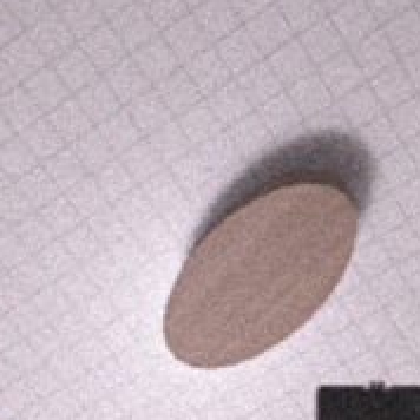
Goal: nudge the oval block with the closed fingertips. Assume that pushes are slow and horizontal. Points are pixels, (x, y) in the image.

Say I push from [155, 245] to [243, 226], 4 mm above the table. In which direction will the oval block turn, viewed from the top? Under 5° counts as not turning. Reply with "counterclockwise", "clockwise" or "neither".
clockwise
